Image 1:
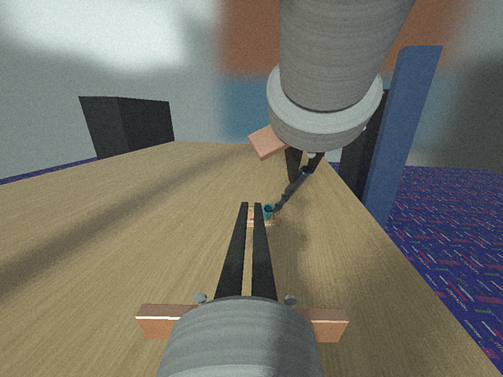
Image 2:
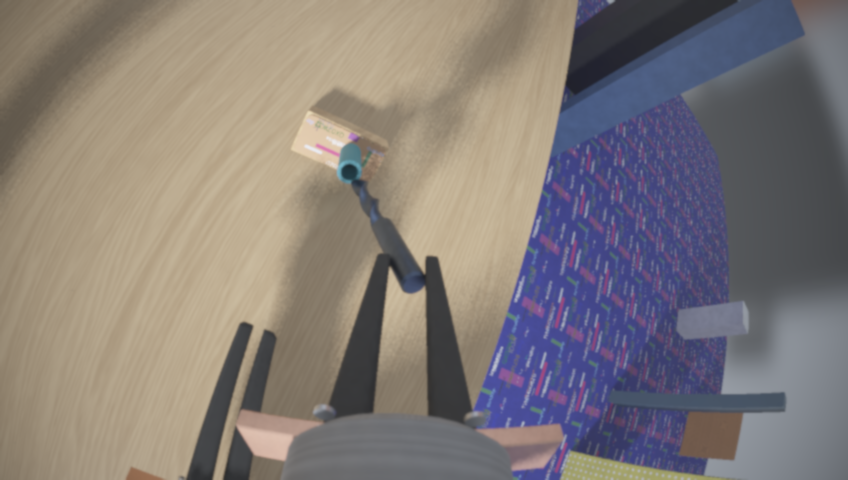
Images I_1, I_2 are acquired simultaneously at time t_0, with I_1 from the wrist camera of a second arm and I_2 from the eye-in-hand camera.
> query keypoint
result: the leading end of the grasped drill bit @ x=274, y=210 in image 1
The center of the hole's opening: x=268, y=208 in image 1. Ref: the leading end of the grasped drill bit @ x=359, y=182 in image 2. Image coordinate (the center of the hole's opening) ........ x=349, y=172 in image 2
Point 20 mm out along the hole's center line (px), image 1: x=269, y=204
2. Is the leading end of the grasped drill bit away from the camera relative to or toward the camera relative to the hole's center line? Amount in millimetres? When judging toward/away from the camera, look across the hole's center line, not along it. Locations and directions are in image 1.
0.6 mm toward
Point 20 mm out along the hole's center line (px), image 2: x=348, y=182
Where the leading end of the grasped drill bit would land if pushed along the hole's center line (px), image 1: x=274, y=211
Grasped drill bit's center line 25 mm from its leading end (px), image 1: x=278, y=204
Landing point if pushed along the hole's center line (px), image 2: x=359, y=182
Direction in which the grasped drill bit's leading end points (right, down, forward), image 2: [-0.35, -0.50, 0.79]
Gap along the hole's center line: 1.3 mm
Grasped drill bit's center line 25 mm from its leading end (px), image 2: x=366, y=196
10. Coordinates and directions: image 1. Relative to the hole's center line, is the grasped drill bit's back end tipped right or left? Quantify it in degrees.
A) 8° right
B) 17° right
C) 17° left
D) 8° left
A
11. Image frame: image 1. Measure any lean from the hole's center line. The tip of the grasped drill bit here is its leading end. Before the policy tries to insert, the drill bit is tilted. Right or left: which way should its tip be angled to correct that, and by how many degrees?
Right, 8 degrees
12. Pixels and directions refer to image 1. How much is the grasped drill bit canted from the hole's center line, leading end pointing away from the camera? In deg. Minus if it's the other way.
-7
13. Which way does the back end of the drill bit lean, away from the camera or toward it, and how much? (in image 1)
Away from the camera, 7 degrees.
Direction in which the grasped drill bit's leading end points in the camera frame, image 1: [-0.21, 0.43, 0.88]
